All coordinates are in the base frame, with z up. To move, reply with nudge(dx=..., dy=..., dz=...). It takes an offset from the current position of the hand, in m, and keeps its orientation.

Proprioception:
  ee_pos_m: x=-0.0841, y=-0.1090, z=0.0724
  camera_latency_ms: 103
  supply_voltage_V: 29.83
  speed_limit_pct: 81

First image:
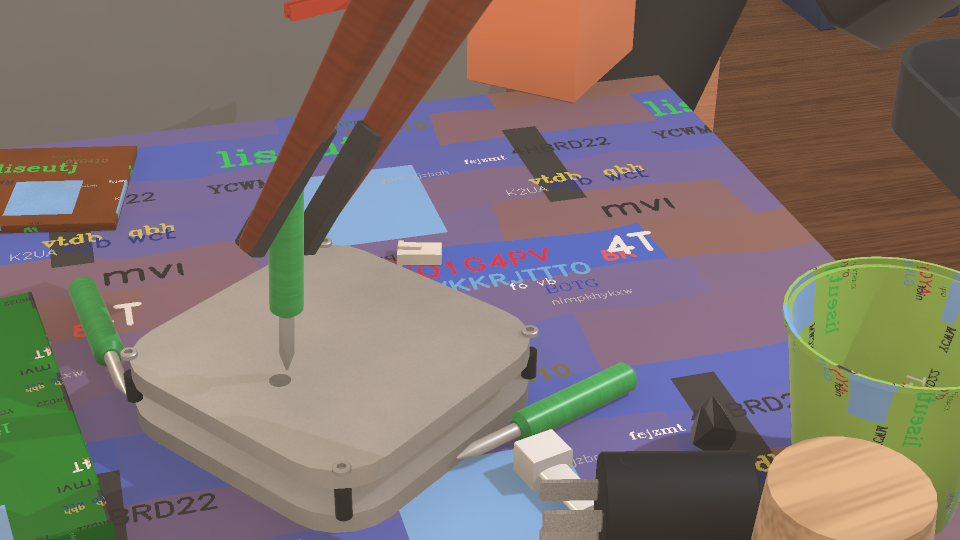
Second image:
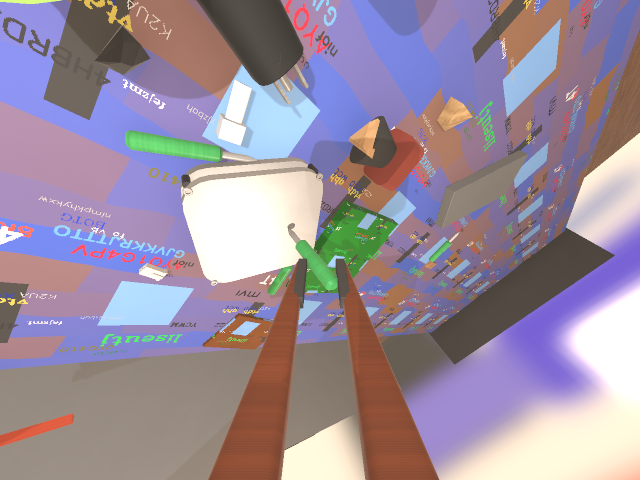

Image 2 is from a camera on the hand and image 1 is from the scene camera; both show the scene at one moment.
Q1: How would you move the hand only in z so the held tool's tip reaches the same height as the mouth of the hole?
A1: nudge(dx=0.0000, dy=0.0000, dz=-0.0018)
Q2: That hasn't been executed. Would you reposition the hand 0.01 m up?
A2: nudge(dx=0.0000, dy=0.0000, dz=0.0100)
